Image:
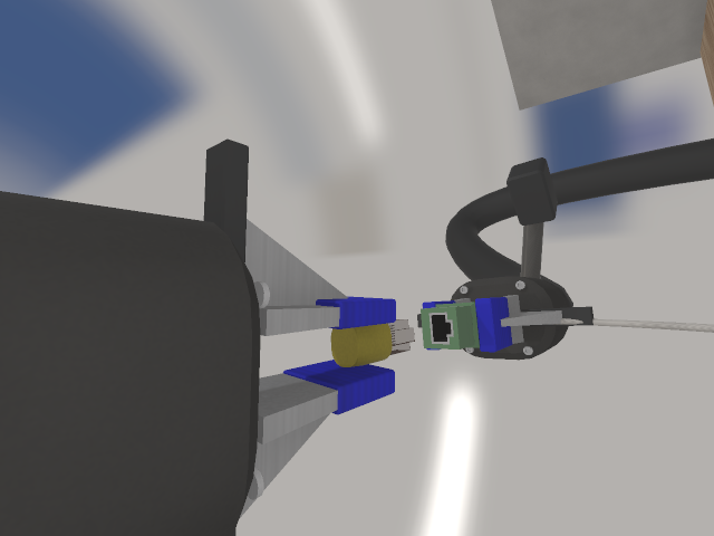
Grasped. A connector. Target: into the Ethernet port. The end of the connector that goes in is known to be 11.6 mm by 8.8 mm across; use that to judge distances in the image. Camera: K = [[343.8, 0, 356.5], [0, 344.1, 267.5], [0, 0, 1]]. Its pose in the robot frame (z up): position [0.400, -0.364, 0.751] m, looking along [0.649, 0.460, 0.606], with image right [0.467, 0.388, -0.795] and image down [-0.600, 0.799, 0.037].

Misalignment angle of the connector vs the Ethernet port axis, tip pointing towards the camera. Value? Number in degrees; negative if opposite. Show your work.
Tip at [402, 334]
30 mm back along its center line: [349, 343]
If it were straight, that would be at [349, 343]
The difference has a component of 0.0 px closer to the camera
At about 2.28 px/mm, that's 0.0 / 2.28 = 0.0 mm
Its rear end leans asin(0.0 / 30) = 0° that way
So: 0
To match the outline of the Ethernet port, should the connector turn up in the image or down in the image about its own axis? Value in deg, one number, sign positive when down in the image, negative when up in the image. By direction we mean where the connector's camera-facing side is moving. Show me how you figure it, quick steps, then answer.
Across its tip, its midline runs from [401, 319] to [403, 349]
Matched to the Ethernet port, that would run from [401, 319] to [403, 349]
So it's rolled about 0°
So: 0
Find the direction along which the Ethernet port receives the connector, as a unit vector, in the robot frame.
[0.77, 0.64, -0.07]
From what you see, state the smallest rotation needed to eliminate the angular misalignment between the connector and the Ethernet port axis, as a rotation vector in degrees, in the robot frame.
[0, 0, 0]
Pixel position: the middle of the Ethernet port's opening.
[439, 328]
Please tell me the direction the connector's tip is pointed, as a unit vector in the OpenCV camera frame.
[0.66, 0.04, 0.75]
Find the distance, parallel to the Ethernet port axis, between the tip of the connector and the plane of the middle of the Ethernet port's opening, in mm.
29.4 mm
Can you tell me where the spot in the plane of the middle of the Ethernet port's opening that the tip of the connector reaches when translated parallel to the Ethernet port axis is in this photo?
[439, 328]
